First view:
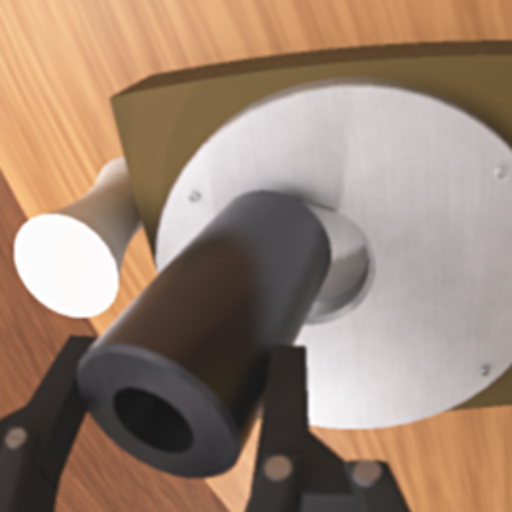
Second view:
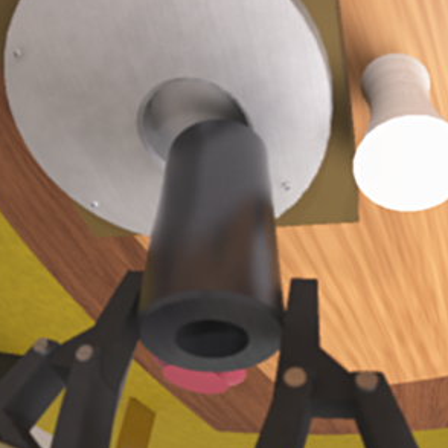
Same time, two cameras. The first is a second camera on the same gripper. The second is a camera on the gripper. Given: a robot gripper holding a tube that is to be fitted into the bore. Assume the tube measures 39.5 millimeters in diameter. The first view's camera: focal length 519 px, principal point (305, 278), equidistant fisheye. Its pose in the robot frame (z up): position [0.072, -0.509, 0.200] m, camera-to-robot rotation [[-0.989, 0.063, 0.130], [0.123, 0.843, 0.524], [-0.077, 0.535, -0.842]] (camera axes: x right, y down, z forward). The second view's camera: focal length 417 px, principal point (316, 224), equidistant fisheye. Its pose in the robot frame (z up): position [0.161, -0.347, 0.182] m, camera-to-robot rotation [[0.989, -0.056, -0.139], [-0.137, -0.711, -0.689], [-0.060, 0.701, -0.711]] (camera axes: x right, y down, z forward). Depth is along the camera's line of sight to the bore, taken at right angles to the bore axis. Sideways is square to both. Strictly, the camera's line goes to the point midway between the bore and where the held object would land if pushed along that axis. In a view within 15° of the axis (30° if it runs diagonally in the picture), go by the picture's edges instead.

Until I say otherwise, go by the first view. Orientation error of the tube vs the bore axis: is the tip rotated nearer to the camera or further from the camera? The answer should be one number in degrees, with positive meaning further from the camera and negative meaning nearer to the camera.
-3

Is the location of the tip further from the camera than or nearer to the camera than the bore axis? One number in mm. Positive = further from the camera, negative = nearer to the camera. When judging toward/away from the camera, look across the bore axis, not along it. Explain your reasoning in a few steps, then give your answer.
The first view: tip at (271, 247), bore at (303, 268)
The second view: tip at (218, 164), bore at (193, 134)
Let g be the gap along the axis, d the offset away from the first view's camera, and s the offset to the right in the first view
s ≈ -11.6 mm
In the first view it looks -4.8 mm out along the axis: 0.52 g + 0.85 d + 0.05 s = -4.8
In the second view it looks 5.7 mm out along the axis: 0.61 g - 0.73 d + 0.32 s = 5.7
Solving: g = 5.5 mm, d = -8.3 mm
Answer: -8.3

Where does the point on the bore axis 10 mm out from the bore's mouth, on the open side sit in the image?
(300, 284)

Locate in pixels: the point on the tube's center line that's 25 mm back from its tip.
(241, 290)

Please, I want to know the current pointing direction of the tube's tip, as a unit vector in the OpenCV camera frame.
[0.28, -0.52, 0.81]

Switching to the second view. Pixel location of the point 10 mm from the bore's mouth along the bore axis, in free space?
(185, 148)

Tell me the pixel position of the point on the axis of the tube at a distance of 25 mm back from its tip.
(215, 207)

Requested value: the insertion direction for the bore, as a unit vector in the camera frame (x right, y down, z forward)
[0.06, -0.70, 0.71]

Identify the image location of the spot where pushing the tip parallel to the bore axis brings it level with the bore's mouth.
(221, 155)

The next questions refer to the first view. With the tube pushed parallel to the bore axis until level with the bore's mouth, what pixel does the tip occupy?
(273, 239)

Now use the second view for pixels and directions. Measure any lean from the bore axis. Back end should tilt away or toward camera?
away

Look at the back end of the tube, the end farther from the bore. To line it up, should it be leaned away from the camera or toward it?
Away
